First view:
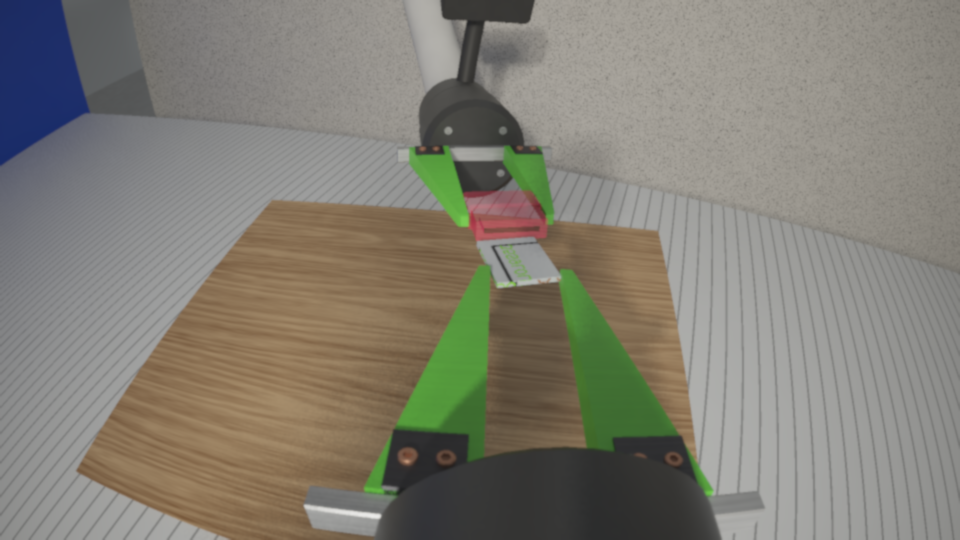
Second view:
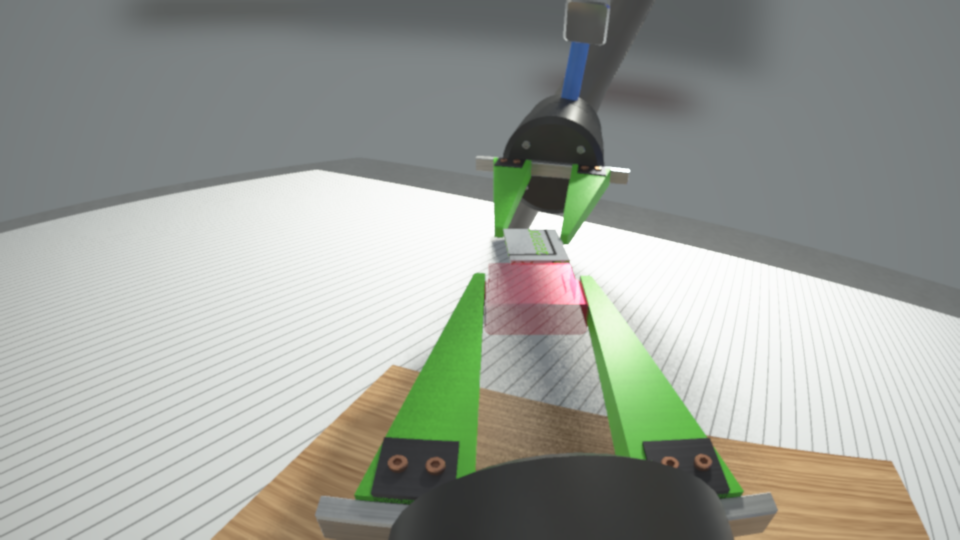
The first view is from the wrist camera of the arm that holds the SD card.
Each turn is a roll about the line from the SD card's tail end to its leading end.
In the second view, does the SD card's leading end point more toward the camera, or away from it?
Toward
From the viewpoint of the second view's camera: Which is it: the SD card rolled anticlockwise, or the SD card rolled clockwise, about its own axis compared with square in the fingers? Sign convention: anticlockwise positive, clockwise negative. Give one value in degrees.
0
